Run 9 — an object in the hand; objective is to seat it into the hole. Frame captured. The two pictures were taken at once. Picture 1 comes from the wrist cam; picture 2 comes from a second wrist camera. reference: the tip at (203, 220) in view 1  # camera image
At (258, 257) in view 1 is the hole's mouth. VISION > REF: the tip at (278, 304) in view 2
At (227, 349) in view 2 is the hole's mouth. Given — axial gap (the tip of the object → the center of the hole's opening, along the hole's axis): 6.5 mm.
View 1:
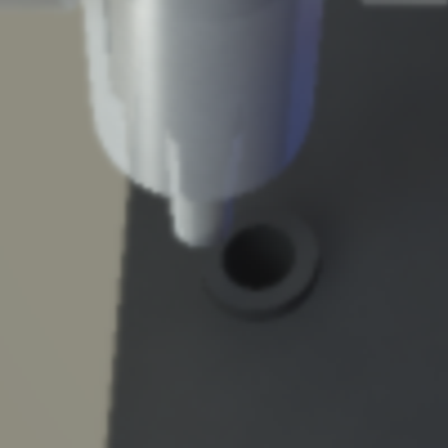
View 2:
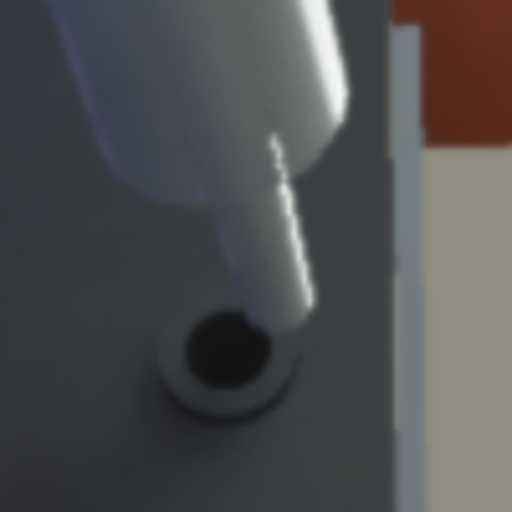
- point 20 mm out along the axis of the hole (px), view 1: (235, 128)
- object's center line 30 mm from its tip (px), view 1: (204, 53)
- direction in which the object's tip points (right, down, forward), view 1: [-0.20, 0.48, 0.86]
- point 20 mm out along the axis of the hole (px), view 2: (208, 213)
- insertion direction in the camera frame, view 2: [-0.09, 0.58, 0.81]
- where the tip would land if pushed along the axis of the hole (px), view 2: (282, 345)
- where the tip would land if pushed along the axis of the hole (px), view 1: (211, 260)
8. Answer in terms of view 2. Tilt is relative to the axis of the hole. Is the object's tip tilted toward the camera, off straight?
Yes.
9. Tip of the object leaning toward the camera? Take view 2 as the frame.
Yes
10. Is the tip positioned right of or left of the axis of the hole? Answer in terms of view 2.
right
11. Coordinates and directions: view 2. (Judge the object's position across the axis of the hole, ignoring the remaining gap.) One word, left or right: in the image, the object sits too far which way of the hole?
right
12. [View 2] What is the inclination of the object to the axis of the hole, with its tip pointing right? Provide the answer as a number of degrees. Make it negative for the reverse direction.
5
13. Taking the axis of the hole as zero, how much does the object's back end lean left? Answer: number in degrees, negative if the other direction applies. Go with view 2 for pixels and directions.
5
